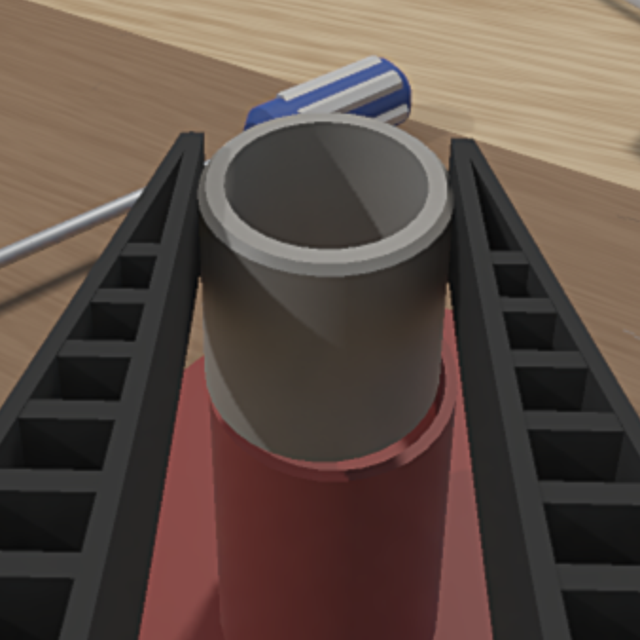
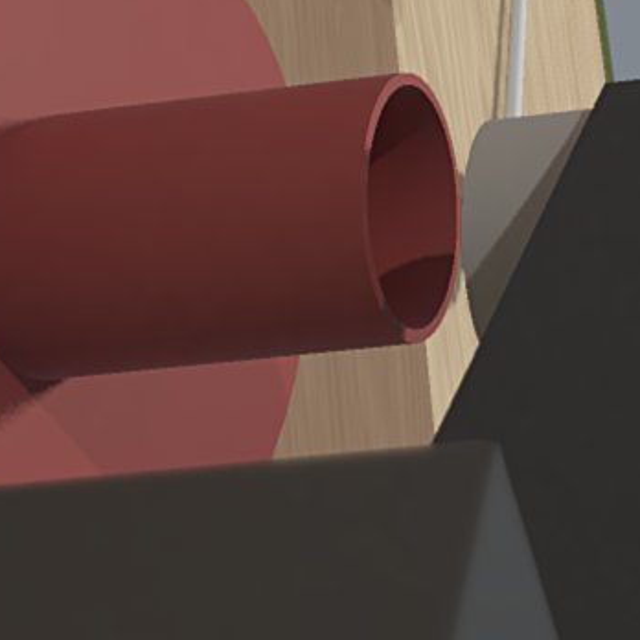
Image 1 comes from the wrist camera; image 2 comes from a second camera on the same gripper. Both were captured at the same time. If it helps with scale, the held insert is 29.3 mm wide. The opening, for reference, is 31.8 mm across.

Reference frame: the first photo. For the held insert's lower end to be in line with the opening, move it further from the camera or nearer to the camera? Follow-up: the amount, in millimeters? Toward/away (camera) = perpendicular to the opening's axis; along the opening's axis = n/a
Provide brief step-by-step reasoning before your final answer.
The first photo: leading end at (322, 360), opening at (332, 370)
The second photo: leading end at (500, 241), opening at (417, 203)
Let g be the gap along the axis, d the offset away from the first photo's camera, and s the offset to the right in the first photo
s ≈ -1.4 mm
In the first photo it looks 1.1 mm out along the axis: 0.68 g + 0.73 d = 1.1
In the second photo it looks 9.4 mm out along the axis: 0.93 g + 0.29 d + 0.21 s = 9.4
Solving: g = 14.0 mm, d = -11.6 mm
Answer: 11.6 mm further
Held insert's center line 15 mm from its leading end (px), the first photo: (324, 266)
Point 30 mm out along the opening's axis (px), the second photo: (639, 178)
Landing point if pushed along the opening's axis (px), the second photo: (389, 253)
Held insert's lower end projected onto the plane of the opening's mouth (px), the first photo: (321, 439)
